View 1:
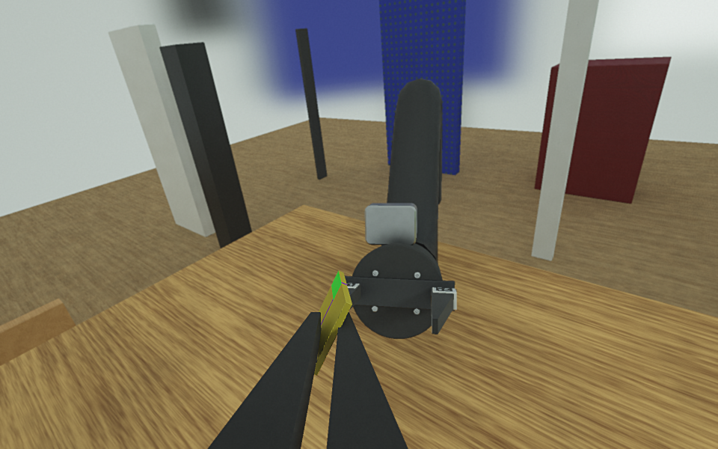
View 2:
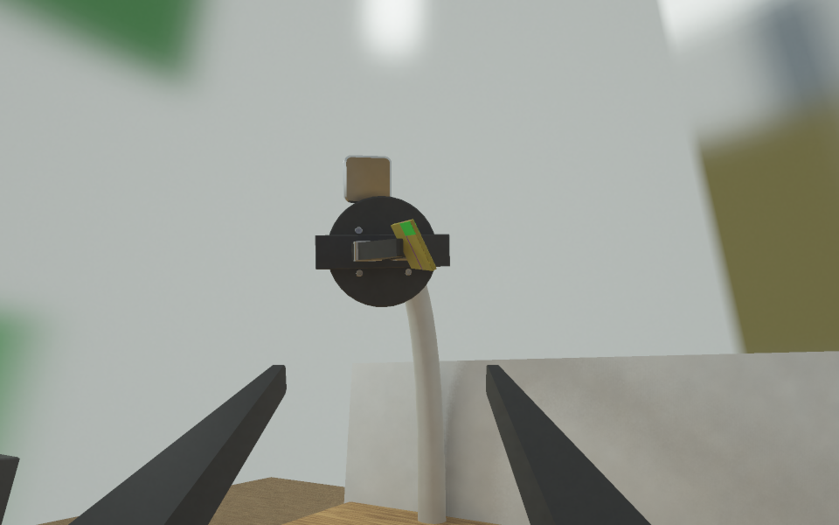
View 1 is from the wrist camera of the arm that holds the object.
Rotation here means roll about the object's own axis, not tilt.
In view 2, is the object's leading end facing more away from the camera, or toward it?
toward

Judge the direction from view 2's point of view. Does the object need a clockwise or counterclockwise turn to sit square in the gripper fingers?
clockwise
